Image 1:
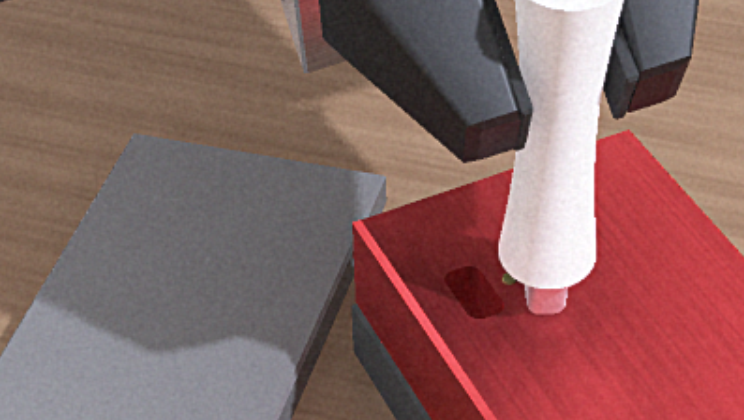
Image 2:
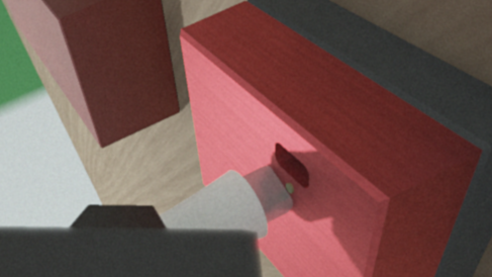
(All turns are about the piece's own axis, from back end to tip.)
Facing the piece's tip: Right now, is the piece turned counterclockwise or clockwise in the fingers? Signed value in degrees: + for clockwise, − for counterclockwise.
-13
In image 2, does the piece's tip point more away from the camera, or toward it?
Away
